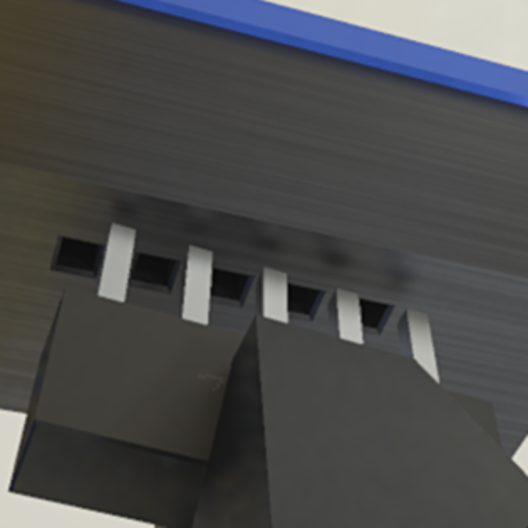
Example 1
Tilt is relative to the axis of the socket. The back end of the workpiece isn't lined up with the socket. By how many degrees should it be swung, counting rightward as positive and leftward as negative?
+2°
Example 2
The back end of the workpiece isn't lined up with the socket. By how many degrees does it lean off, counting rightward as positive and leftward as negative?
-2°
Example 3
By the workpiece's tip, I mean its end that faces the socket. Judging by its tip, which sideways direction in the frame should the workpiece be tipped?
Left
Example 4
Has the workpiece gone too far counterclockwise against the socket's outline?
No
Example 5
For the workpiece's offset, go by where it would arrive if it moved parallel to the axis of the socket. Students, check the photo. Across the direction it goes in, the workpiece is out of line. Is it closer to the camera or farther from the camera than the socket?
Closer
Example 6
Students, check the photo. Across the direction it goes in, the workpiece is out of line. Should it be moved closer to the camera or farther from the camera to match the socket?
Farther
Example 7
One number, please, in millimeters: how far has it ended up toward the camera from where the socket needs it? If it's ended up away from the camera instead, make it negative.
+4 mm
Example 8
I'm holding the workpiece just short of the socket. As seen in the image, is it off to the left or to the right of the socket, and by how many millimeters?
To the right, 5 mm
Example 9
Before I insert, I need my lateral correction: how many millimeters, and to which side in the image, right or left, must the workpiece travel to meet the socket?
5 mm, left
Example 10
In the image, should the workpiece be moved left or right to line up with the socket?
Left
